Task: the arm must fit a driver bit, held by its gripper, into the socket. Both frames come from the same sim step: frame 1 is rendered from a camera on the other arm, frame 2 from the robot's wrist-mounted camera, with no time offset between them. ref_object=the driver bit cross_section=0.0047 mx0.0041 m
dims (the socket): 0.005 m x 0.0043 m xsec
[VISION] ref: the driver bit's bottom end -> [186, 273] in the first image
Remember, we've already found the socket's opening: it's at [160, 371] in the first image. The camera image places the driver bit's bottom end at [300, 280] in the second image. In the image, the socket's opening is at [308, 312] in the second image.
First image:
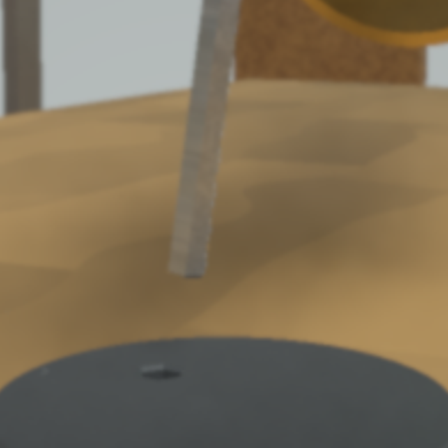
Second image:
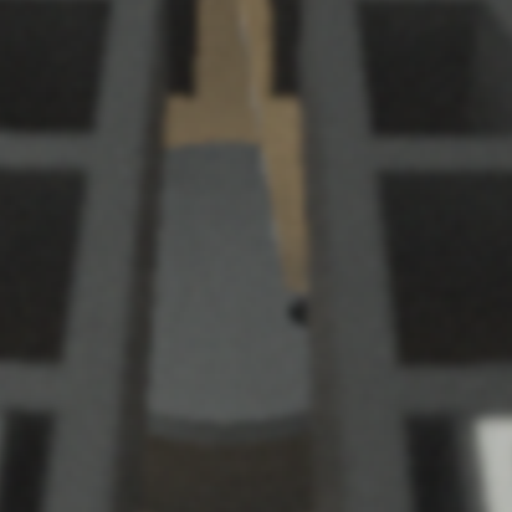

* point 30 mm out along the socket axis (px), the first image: [158, 111]
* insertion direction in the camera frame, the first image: [0.00, 0.97, 0.24]
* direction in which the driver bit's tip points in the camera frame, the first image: [-0.13, 0.95, 0.28]
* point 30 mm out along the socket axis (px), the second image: [319, 125]
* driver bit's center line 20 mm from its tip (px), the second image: [282, 151]
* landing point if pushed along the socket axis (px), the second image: [297, 341]
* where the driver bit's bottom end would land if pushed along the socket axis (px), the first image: [186, 360]

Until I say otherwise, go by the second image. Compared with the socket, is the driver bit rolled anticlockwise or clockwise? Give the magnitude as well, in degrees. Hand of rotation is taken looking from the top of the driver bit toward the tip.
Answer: 1 deg clockwise

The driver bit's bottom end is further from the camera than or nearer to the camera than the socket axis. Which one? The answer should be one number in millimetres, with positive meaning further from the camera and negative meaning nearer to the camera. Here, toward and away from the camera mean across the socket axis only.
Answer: -5

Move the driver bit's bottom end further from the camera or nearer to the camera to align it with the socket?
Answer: further

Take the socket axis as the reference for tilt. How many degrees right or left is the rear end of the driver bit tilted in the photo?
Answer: 8° left.

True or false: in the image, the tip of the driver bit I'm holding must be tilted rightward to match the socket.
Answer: False
